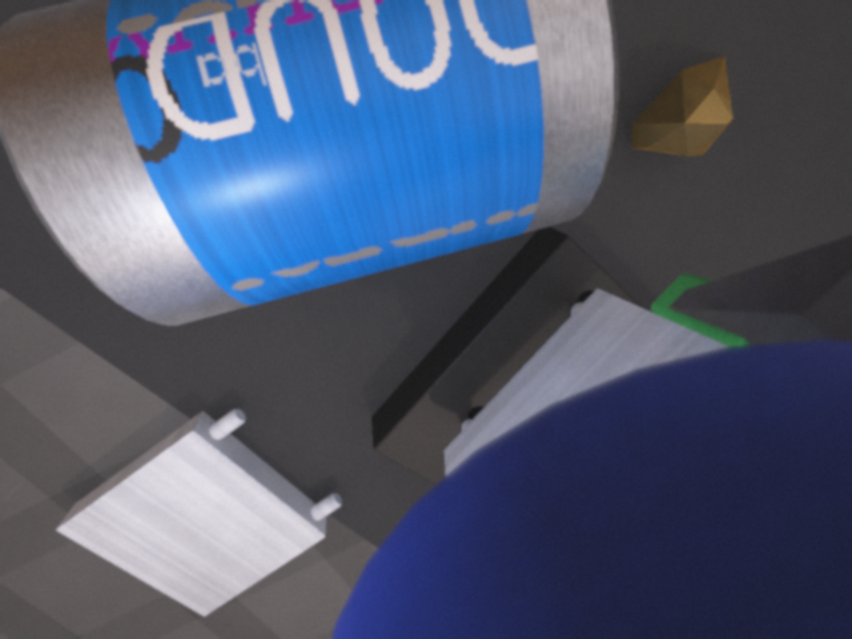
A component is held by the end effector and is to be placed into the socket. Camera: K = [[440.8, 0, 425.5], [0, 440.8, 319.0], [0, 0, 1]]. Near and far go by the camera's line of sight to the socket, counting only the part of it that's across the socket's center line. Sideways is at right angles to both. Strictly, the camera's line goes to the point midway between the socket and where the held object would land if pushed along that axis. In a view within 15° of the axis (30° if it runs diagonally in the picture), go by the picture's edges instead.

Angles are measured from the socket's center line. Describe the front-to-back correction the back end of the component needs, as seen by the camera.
Leaning away from the camera
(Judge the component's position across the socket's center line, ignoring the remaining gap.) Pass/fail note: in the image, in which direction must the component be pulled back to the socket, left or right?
Right
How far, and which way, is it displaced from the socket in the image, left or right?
3.6 mm left
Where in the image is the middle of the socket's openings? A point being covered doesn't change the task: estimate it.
[530, 360]
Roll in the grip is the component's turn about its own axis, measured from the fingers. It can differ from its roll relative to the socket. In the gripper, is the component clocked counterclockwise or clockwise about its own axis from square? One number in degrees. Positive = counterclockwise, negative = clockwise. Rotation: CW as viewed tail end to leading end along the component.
0
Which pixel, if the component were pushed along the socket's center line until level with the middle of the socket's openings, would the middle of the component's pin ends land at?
[521, 368]
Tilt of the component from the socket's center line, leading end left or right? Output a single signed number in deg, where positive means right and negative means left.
1
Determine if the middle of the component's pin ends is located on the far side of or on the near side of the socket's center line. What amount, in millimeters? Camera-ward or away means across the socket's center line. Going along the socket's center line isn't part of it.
0.4 mm to the far side
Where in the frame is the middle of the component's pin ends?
[523, 370]
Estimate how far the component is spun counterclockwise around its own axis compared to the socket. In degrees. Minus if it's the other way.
0
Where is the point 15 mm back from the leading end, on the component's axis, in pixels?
[534, 390]
